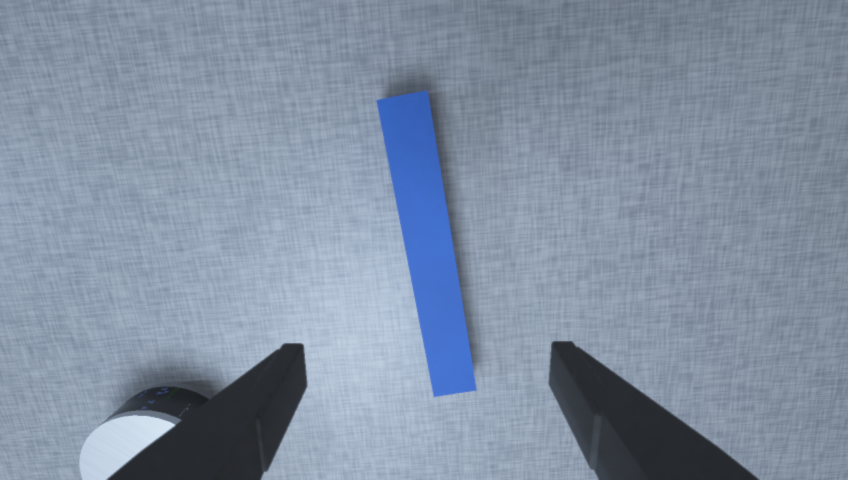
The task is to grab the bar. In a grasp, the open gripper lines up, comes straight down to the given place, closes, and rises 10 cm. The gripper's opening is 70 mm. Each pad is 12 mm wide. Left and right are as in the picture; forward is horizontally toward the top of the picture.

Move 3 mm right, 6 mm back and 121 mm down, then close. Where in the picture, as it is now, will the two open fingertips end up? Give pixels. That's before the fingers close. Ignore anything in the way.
(370, 260) and (492, 259)

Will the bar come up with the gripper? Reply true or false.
false

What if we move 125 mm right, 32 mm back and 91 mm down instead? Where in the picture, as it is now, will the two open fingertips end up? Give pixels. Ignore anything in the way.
(599, 326) and (734, 325)

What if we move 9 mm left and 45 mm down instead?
(316, 304) and (494, 302)

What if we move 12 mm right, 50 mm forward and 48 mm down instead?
(364, 175) and (554, 173)

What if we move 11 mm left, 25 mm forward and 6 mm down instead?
(269, 276) and (512, 274)

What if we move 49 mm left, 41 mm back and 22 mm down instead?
(198, 432) and (389, 430)

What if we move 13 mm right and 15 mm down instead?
(359, 339) and (576, 338)

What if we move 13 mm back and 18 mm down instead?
(324, 370) and (530, 369)
